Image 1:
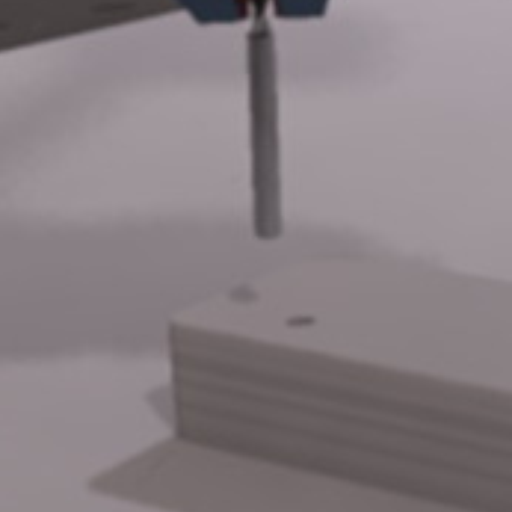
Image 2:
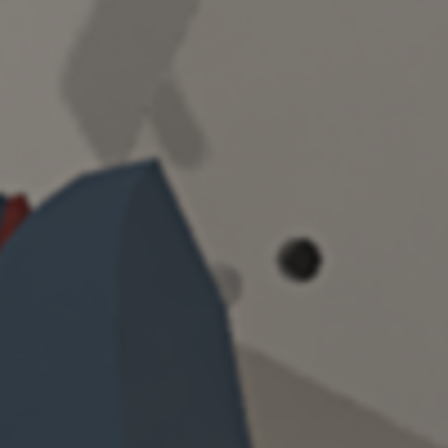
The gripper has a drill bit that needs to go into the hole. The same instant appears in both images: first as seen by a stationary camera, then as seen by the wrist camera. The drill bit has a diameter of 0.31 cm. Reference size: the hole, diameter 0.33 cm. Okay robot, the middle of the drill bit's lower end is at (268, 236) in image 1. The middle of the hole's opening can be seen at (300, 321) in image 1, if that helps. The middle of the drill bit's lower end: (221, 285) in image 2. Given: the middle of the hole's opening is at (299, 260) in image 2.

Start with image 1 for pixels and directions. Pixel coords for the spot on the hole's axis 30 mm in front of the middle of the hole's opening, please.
(282, 55)

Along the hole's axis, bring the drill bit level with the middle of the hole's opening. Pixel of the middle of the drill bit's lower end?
(274, 326)

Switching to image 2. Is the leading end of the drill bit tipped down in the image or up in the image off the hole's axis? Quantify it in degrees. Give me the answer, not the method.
Up, 1°

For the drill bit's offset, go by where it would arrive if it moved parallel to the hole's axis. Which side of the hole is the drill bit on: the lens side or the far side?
the far side

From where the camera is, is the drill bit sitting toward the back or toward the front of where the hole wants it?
back

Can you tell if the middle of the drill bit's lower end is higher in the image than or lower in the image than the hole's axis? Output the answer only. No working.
Lower

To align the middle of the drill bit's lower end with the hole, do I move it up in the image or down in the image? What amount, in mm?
Up, 2 mm

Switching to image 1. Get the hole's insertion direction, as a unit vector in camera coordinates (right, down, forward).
[0.09, 0.96, 0.25]

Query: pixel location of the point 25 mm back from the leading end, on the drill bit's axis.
(259, 12)

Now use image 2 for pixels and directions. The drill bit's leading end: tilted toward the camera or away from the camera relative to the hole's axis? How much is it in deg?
Away, 2°

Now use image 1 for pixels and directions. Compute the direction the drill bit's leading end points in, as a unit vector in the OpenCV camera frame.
[0.06, 0.96, 0.27]

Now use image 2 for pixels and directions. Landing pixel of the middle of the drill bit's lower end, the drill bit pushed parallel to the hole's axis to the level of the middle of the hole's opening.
(265, 284)

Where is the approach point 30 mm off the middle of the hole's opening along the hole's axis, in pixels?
(159, 258)

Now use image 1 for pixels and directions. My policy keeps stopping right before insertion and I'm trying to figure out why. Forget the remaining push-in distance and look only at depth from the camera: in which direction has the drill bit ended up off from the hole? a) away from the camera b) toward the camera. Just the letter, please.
b

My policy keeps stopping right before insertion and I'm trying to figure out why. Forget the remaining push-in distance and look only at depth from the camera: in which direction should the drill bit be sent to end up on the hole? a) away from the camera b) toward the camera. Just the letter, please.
a
